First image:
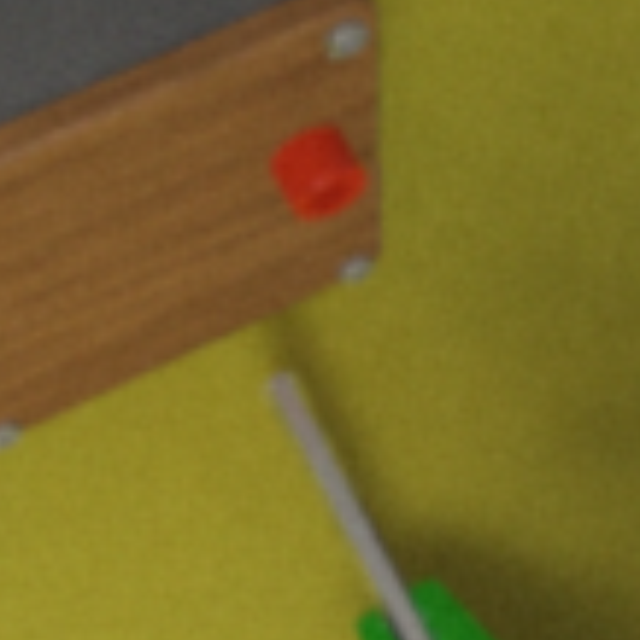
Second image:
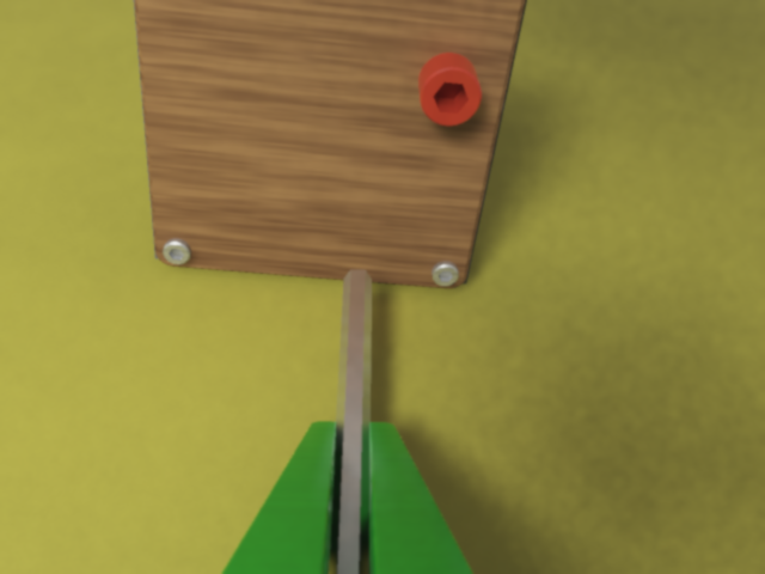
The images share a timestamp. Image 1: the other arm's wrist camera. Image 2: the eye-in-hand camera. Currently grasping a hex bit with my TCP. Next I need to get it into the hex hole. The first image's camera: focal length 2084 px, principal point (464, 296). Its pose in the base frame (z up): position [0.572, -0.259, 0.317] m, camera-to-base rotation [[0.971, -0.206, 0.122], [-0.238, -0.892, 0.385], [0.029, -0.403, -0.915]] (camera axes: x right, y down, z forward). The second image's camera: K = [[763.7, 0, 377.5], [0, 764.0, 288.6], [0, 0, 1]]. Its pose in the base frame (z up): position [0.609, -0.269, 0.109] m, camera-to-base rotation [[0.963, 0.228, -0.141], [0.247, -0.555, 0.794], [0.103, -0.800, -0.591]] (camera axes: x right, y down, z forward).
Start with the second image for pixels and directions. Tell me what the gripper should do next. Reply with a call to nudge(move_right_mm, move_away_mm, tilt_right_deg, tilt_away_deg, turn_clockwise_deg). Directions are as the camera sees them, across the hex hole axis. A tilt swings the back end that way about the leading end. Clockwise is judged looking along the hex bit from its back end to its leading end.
nudge(21.0, -36.1, 1, -5, 4)

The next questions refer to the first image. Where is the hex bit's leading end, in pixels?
(276, 379)

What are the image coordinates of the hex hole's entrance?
(332, 196)

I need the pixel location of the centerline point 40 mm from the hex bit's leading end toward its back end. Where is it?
(396, 603)

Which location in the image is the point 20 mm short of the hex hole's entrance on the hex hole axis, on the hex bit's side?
(398, 310)

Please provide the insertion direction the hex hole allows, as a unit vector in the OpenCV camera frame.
[-0.48, -0.81, 0.34]

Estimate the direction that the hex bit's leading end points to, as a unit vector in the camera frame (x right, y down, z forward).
[-0.47, -0.84, 0.26]

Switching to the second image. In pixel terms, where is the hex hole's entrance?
(450, 98)

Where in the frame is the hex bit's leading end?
(357, 277)

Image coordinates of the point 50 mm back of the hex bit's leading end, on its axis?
(351, 475)

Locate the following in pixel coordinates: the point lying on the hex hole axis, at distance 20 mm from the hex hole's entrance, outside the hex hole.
(460, 144)

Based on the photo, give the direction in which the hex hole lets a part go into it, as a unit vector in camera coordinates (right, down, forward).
[0.00, -0.59, 0.80]

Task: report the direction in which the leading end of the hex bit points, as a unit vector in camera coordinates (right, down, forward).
[0.00, -0.66, 0.75]

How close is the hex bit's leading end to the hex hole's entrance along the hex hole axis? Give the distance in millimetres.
6.7 mm

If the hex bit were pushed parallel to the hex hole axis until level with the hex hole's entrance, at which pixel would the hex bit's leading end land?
(358, 260)

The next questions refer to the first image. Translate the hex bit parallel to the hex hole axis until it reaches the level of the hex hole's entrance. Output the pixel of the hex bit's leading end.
(258, 344)

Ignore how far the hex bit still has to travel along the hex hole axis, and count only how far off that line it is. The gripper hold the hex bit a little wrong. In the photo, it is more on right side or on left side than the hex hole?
Left side

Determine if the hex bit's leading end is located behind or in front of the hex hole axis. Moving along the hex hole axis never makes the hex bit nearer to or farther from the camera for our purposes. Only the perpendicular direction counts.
behind
